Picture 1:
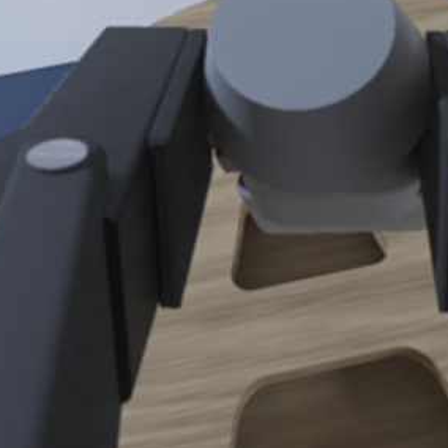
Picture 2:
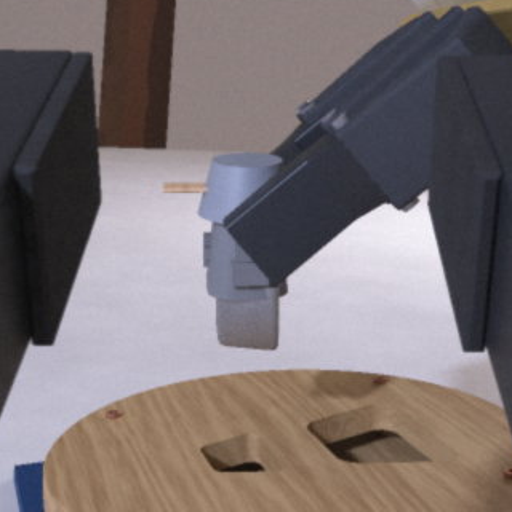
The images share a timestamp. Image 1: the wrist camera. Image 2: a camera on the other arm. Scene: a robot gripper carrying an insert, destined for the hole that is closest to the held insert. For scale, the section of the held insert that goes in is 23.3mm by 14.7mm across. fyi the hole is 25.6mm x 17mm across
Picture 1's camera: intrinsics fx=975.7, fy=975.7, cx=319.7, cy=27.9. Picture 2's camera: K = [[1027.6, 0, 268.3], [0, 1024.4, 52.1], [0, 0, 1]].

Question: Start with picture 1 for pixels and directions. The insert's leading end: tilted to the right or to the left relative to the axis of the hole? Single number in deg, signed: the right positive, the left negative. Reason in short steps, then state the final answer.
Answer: Leading end at (345, 181)
30 mm back along its center line: (319, 90)
If it were straight, that would be at (349, 84)
The difference has a component of 29.9 px to the left
At about 9.2 px/mm, that's 29.9 / 9.2 = 3.2 mm
Its rear end leans asin(3.2 / 30) = 6° that way, so its leading end points to the right
=> 6

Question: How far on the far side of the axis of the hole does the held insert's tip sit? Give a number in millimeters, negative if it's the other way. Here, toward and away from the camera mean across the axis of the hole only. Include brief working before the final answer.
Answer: Picture 1: leading end at (345, 181), hole at (303, 226)
Picture 2: leading end at (246, 334), hole at (239, 454)
Let g be the gap along the axis, d the offset away from picture 1's camera, and s the offset to the right in picture 1
s ≈ 6.4 mm
In picture 1 it looks 5.5 mm out along the axis: 0.31 g + 0.95 d - 0.06 s = 5.5
In picture 2 it looks 28.4 mm out along the axis: 0.93 g - 0.03 d + 0.36 s = 28.4
Solving: g = 28.0 mm, d = -2.9 mm
=> -2.9

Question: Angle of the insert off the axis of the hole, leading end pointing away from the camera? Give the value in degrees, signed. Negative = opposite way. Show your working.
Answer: Leading end at (345, 181)
30 mm back along its center line: (319, 90)
If it were straight, that would be at (349, 84)
The difference has a component of 4.4 px nearer to the camera
At about 8.29 px/mm, that's 4.4 / 8.29 = 0.5 mm
Its rear end leans asin(0.5 / 30) = 1° that way, so its leading end points further from the camera
=> 1

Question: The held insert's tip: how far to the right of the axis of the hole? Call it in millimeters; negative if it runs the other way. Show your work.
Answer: Leading end at (345, 181), hole at (303, 226)
Gap along the axis ≈ 27.9 mm
Pushed straight in, it lands at (343, 242)
Its miss has a component of 39.7 px to the right
Scale that way ≈ 6.2 px/mm
Offset = 39.7 / 6.2 = 6.4 mm
=> 6.4

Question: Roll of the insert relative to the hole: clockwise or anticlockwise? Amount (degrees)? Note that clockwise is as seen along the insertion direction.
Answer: Clockwise, 13 degrees

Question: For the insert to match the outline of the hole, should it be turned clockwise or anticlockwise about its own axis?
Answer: Anticlockwise

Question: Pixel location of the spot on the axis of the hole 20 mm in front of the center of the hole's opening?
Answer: (300, 183)

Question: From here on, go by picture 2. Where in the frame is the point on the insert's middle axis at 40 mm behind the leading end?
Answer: (247, 178)

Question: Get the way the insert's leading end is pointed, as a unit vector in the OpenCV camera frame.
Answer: [-0.01, 0.99, 0.10]

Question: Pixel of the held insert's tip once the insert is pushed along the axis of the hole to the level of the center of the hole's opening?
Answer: (248, 444)

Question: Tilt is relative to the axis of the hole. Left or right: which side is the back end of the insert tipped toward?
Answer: Right
